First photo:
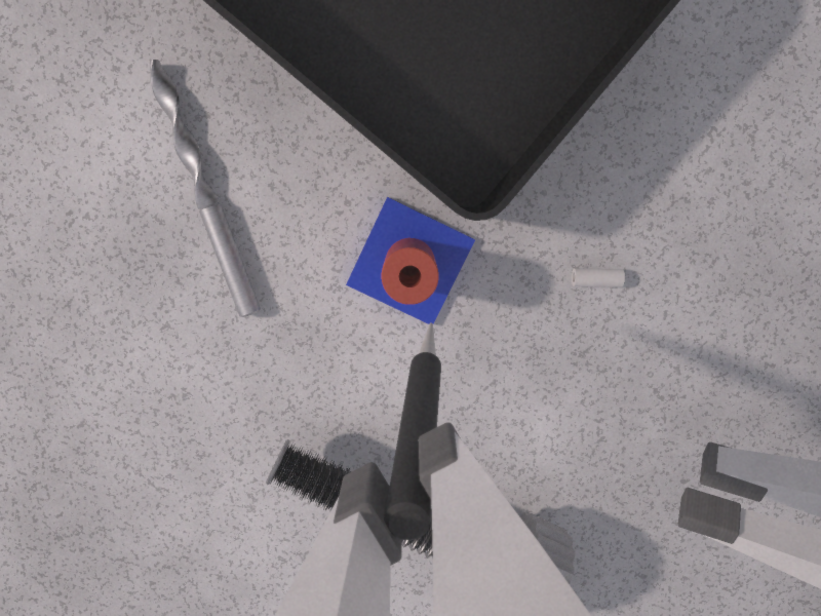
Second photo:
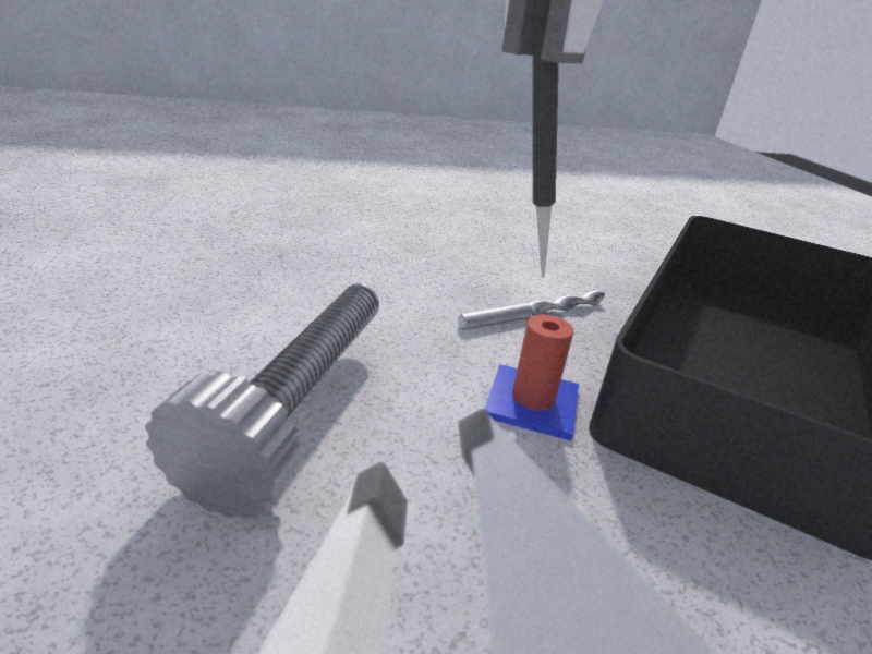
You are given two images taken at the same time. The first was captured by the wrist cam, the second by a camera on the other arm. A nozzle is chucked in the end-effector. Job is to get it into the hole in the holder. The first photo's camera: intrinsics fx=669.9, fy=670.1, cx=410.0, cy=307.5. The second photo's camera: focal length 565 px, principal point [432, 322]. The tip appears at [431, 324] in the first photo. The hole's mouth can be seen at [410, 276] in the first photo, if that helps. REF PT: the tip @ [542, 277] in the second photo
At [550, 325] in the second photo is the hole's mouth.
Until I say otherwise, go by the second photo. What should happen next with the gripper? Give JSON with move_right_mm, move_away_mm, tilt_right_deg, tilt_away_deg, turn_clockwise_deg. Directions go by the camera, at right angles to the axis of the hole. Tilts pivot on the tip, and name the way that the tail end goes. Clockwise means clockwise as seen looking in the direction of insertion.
{"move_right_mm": 7.5, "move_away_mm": 10.9, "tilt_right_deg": 11, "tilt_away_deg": 0, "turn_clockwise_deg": 0}

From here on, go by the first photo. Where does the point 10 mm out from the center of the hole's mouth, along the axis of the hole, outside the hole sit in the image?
[410, 280]

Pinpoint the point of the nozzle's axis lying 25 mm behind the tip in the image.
[427, 358]

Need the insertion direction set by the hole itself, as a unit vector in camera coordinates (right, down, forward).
[0.00, -0.19, 0.98]

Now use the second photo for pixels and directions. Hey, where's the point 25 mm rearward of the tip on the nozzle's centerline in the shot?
[543, 215]

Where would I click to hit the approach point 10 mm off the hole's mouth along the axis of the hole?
[555, 305]

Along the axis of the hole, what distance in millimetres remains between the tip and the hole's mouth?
26.4 mm

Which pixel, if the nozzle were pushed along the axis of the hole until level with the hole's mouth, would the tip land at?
[530, 334]

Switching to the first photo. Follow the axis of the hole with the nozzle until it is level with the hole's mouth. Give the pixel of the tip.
[428, 308]

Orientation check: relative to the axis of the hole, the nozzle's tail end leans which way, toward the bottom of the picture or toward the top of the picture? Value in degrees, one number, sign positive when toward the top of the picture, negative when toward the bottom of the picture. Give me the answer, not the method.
-9.8
